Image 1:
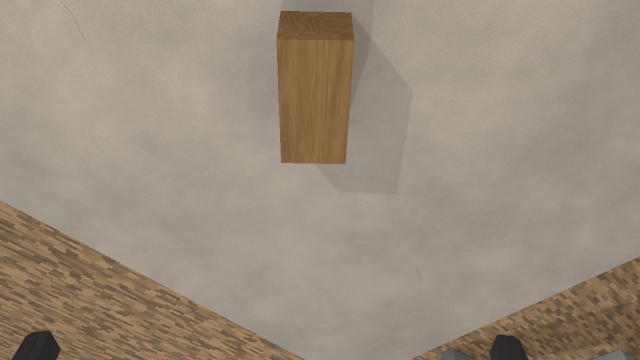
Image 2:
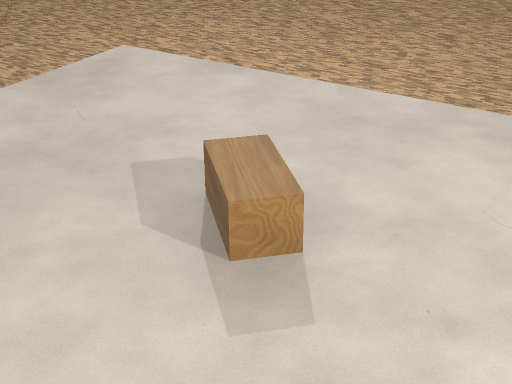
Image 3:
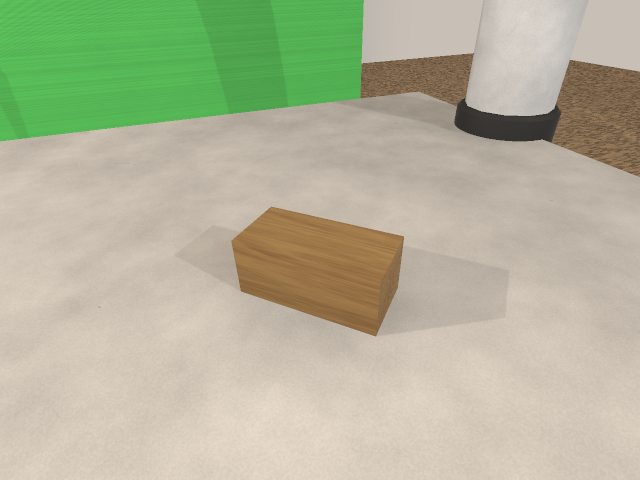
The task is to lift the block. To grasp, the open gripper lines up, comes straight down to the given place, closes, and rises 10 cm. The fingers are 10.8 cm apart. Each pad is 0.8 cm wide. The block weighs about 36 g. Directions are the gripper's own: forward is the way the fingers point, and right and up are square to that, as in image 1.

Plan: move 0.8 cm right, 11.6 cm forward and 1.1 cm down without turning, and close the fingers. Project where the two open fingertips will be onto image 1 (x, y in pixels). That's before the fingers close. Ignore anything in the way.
(189, 113) and (436, 116)

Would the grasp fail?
Yes
